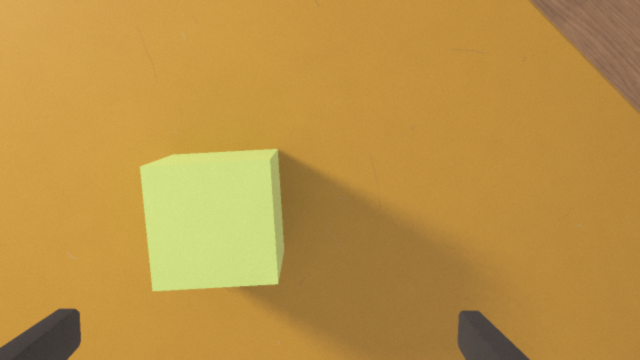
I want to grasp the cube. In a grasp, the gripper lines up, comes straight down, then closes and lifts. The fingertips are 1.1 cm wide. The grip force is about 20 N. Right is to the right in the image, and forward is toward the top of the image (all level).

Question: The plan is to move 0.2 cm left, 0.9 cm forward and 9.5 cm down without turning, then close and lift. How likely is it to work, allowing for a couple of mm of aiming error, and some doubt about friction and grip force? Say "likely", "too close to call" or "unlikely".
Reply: too close to call

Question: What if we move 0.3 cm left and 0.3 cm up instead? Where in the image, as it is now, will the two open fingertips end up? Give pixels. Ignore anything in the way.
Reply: (65, 331) and (451, 332)

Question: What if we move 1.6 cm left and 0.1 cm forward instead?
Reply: (21, 322) and (400, 323)
